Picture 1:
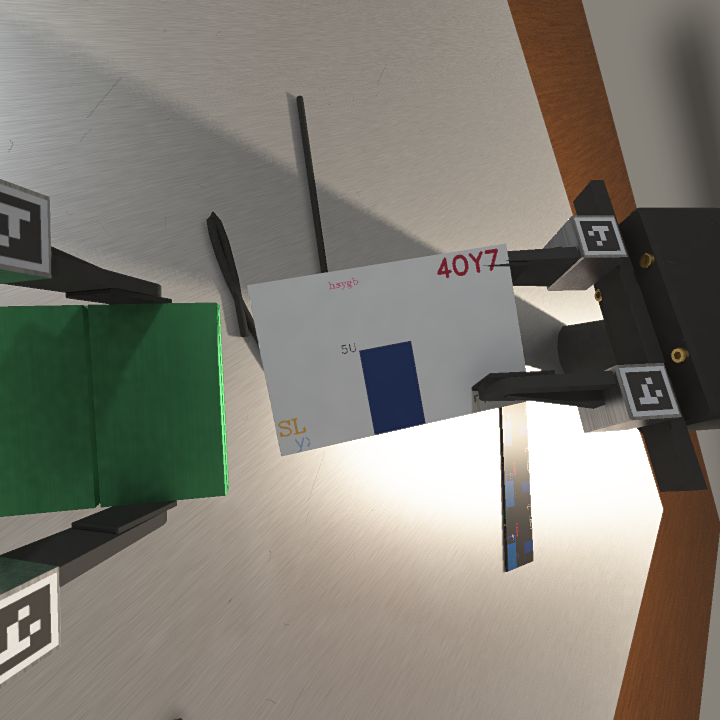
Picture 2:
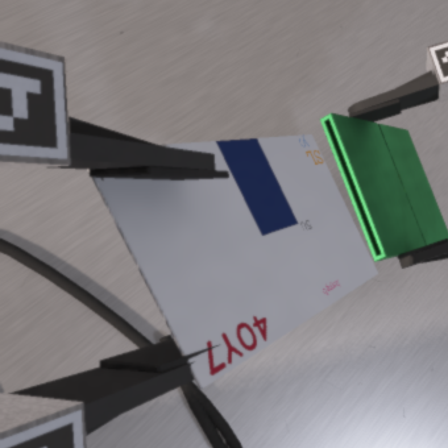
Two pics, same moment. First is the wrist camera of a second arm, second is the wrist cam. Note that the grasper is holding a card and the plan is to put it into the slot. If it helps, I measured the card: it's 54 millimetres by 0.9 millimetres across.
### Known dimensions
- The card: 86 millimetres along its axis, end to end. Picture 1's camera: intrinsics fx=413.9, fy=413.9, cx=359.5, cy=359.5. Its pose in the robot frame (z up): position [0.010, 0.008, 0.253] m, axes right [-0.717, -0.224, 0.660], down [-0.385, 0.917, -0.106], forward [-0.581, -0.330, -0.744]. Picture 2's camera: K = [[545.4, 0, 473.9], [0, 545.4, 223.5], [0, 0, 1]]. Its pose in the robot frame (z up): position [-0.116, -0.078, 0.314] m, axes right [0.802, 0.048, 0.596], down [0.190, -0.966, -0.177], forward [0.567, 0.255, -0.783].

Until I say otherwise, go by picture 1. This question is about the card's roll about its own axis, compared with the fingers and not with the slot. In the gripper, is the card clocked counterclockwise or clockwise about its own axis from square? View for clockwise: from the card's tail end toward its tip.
Counterclockwise
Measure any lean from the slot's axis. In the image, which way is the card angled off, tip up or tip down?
Tip down
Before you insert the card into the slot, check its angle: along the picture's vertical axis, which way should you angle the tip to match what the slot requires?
Up
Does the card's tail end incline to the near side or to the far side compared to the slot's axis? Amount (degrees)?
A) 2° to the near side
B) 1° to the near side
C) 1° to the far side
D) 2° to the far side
A
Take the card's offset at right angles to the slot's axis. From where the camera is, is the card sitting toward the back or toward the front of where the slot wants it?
front
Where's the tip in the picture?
(264, 372)
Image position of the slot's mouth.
(223, 398)
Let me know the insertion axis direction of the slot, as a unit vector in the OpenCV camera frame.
[-0.98, 0.04, -0.17]
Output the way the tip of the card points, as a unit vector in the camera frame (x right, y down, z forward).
[-0.97, 0.19, -0.15]
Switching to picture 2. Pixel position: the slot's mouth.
(352, 187)
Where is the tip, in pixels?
(344, 205)
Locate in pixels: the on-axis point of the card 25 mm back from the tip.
(305, 217)
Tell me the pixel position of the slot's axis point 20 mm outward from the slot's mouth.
(320, 186)
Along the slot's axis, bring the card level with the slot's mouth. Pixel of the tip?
(363, 204)
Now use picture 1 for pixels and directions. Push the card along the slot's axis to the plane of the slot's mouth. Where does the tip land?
(221, 374)
